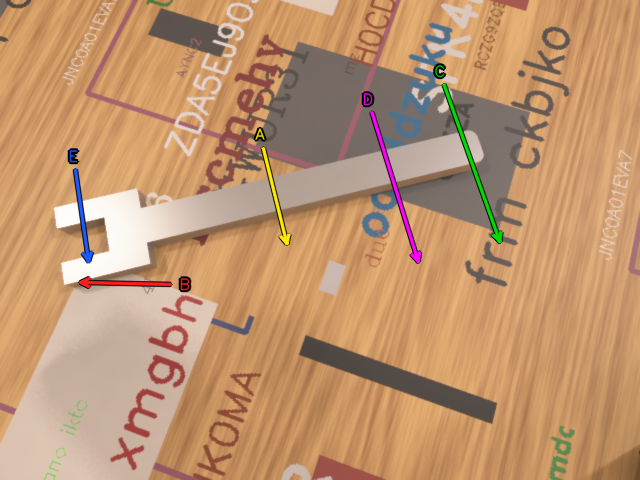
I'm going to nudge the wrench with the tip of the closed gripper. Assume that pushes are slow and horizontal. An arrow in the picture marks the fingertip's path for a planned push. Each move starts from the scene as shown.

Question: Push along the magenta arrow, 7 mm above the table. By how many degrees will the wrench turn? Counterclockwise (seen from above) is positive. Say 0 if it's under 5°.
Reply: -30

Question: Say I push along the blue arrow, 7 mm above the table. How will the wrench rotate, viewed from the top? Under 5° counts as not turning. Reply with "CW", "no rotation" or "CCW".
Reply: CCW
